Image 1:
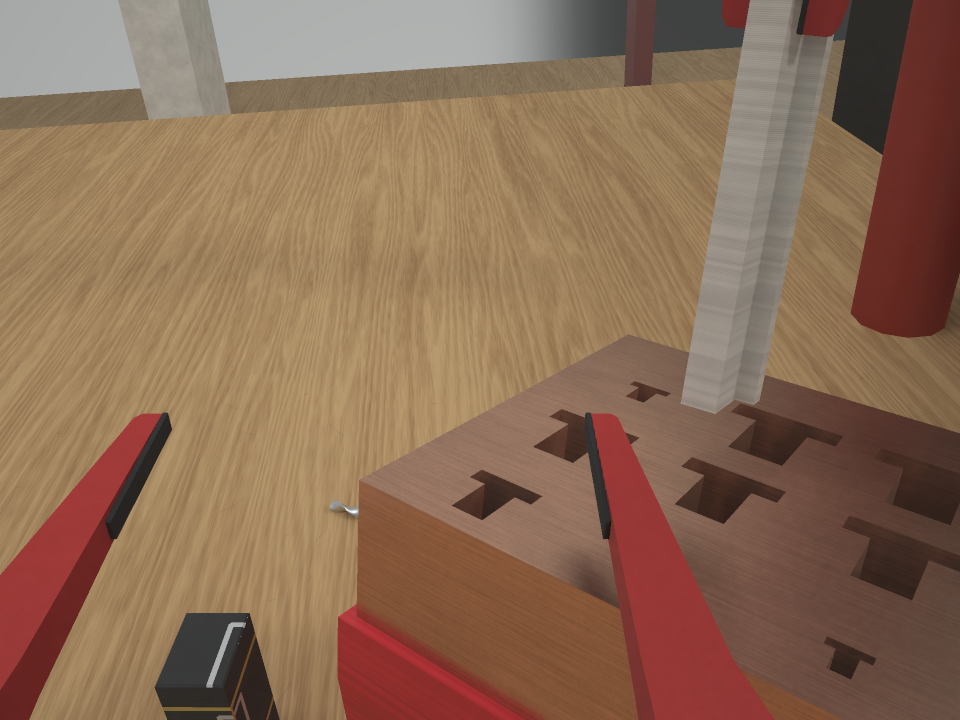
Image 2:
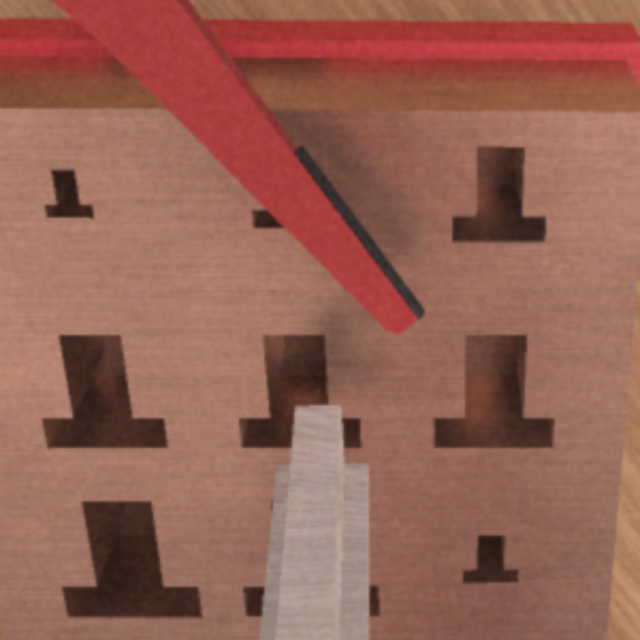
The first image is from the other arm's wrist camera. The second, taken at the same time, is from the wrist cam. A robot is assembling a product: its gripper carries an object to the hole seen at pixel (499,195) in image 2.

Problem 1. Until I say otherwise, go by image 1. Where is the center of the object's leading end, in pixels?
(711, 399)
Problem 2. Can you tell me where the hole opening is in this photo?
(489, 497)
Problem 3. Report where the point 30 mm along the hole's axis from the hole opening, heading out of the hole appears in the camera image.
(502, 353)
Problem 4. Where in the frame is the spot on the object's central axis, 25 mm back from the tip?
(734, 274)
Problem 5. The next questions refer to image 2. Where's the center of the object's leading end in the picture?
(321, 446)
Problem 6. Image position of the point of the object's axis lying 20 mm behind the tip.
(317, 518)
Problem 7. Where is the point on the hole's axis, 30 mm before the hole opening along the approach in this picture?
(509, 265)
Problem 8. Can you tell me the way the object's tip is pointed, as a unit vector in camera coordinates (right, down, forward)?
[-0.06, -0.64, 0.77]
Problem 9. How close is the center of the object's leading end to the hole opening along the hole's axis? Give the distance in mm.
19 mm
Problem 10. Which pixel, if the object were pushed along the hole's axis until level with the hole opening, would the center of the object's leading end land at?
(328, 392)
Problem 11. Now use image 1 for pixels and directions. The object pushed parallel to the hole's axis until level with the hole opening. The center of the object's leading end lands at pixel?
(695, 483)
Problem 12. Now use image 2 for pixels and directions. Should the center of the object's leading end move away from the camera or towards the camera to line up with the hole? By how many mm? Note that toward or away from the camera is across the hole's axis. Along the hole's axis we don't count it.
34 mm towards
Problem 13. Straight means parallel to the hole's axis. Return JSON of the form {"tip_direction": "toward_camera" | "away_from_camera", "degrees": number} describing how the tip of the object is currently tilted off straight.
{"tip_direction": "toward_camera", "degrees": 4}
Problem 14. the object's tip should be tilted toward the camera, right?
no
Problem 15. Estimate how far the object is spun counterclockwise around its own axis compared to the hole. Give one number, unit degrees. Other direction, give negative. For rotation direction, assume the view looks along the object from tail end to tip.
1
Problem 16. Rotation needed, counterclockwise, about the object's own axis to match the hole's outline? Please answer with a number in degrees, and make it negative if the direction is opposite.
-1
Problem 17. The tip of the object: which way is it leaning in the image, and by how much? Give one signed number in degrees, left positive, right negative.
2°
